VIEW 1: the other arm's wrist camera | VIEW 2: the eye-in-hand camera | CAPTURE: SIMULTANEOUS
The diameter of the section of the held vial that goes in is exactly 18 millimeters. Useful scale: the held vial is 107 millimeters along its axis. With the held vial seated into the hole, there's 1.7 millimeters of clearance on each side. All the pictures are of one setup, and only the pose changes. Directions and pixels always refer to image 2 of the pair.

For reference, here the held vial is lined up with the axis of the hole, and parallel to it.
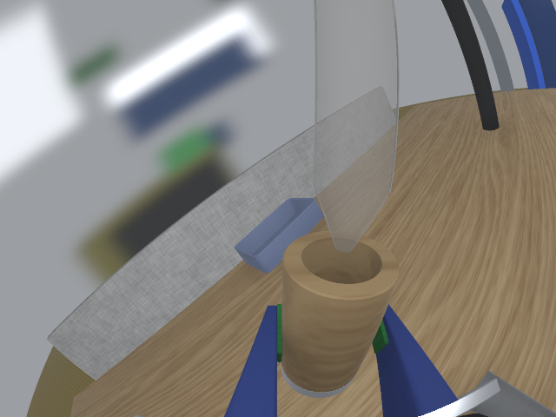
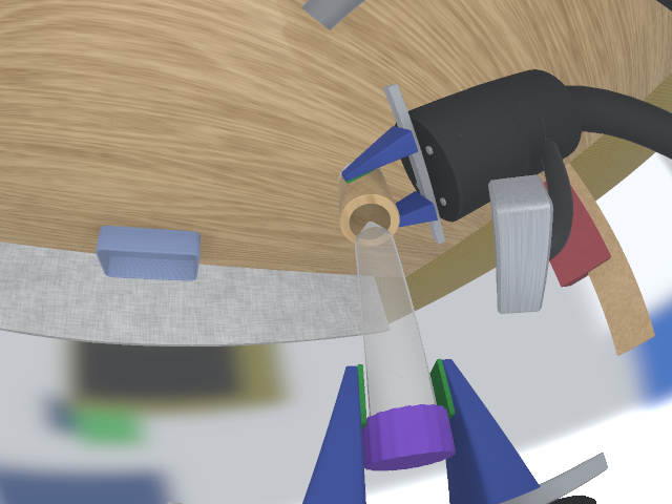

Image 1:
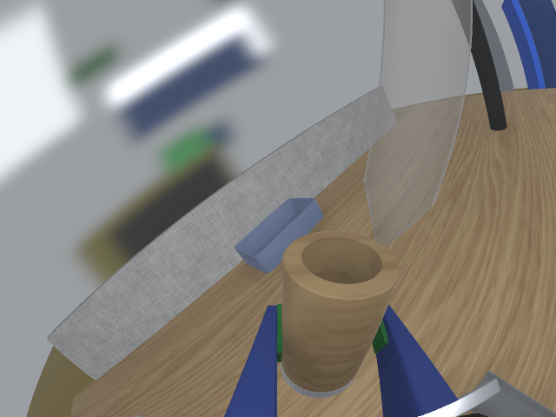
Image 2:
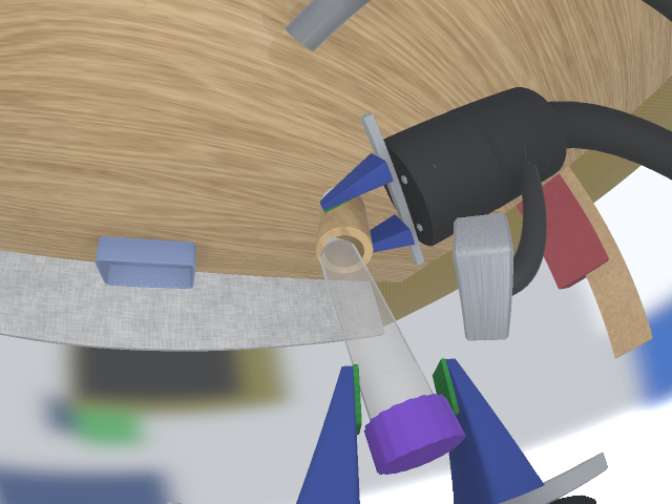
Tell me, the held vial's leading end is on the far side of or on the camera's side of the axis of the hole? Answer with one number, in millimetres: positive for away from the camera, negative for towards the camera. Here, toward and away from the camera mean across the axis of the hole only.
-10.0
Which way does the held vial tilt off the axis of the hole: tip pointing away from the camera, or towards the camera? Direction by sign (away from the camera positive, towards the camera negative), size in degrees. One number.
5
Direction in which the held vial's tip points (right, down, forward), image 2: [-0.21, -0.50, 0.84]

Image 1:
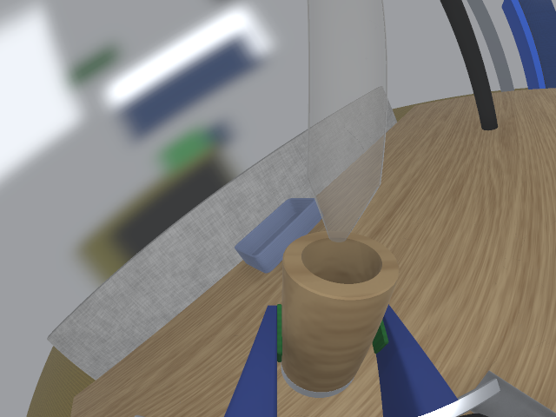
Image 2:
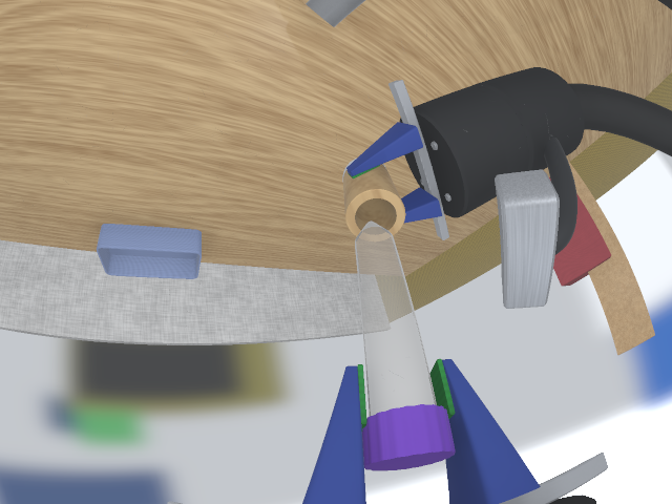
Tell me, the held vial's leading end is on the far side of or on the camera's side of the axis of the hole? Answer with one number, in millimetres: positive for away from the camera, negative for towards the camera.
1.5
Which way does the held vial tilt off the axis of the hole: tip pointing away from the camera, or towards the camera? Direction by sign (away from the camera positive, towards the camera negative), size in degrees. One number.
0
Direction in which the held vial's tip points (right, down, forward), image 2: [0.00, -0.60, 0.80]

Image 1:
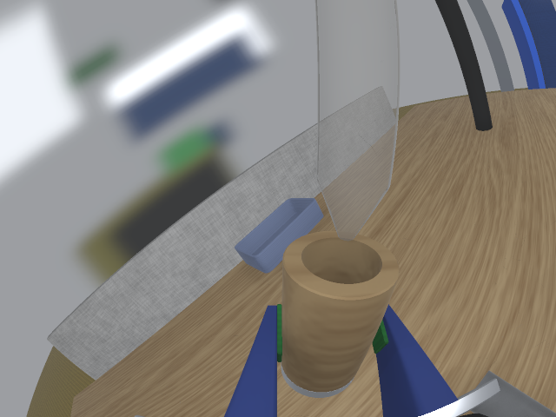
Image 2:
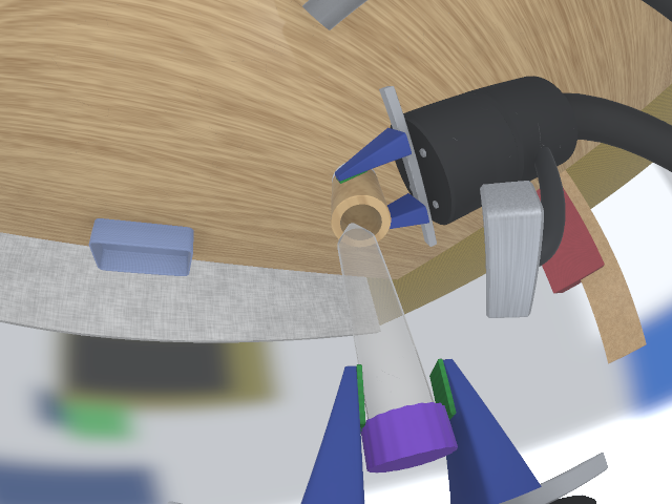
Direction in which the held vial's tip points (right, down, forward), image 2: [-0.10, -0.58, 0.81]
